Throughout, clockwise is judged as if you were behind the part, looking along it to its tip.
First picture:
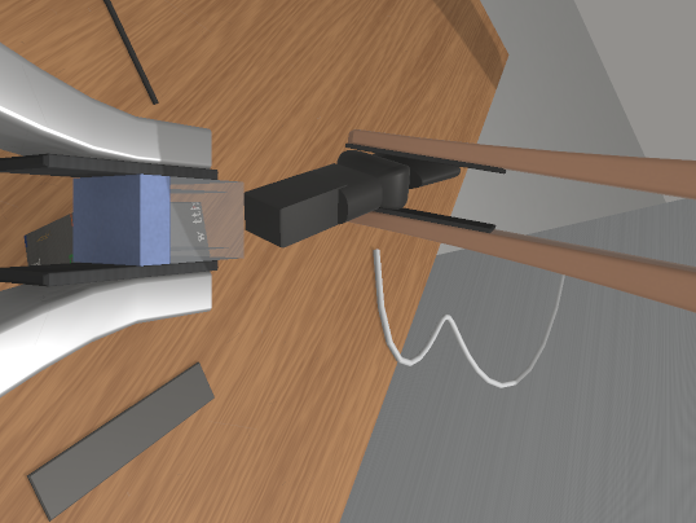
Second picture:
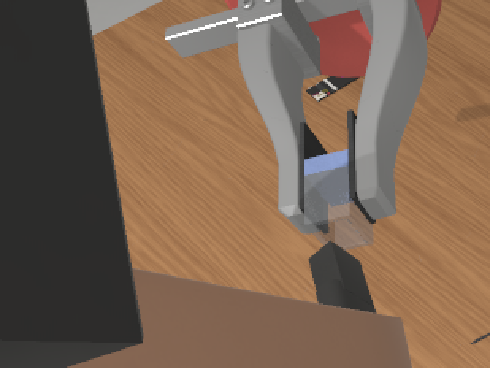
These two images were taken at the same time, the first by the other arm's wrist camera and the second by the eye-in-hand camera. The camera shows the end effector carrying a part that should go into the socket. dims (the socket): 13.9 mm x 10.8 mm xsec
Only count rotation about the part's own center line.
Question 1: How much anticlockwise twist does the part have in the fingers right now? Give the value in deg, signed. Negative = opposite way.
6.8
